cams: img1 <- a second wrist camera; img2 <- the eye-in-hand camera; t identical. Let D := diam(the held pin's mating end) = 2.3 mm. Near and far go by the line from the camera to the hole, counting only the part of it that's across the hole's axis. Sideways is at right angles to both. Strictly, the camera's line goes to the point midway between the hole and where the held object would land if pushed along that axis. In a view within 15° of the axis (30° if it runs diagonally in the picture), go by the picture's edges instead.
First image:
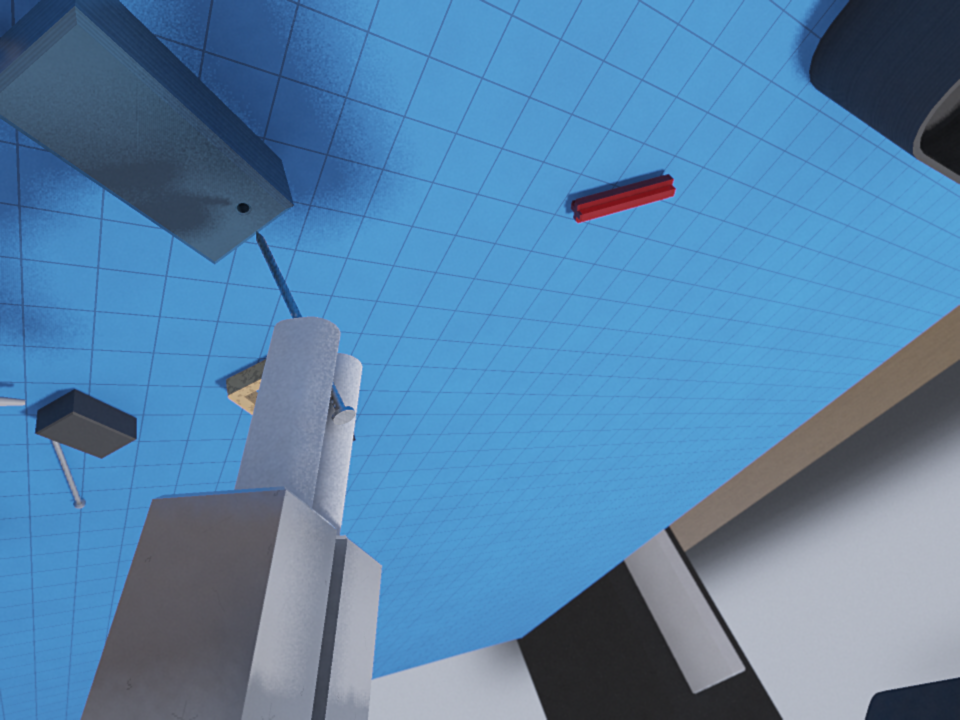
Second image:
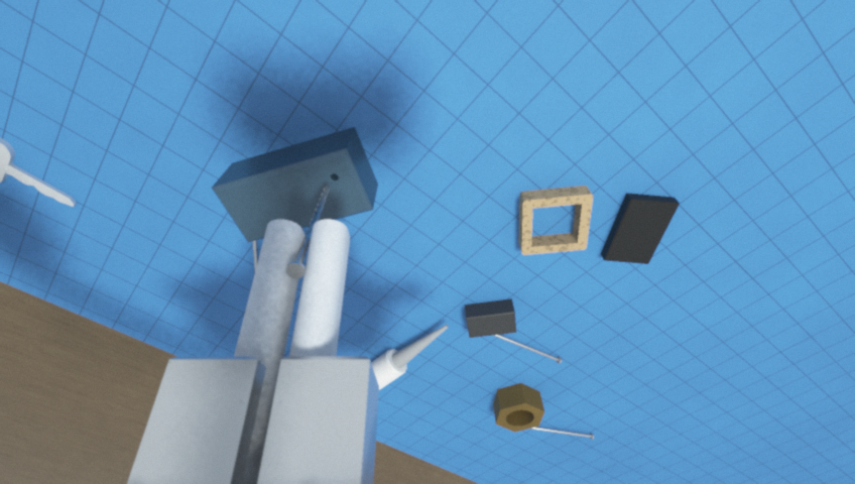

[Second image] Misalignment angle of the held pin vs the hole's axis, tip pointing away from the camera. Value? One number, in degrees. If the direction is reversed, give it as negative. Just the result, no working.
9
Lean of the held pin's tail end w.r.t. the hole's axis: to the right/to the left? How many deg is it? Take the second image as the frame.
0 degrees
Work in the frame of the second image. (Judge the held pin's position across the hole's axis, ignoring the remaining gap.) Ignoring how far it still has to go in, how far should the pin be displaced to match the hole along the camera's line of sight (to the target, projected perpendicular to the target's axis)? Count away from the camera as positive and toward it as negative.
+2.1 mm
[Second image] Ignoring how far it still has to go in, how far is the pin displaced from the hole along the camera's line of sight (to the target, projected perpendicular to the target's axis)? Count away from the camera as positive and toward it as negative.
-2.1 mm
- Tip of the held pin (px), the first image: [256, 231]
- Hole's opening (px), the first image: [243, 209]
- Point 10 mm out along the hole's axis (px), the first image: [247, 230]
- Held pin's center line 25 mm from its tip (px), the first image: [285, 292]
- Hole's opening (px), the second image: [334, 178]
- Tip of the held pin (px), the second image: [327, 186]
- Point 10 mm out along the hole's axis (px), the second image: [329, 189]
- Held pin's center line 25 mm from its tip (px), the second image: [318, 211]
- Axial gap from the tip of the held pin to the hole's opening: 11.9 mm
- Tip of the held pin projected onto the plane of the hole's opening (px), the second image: [332, 172]
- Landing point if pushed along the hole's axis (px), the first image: [251, 205]
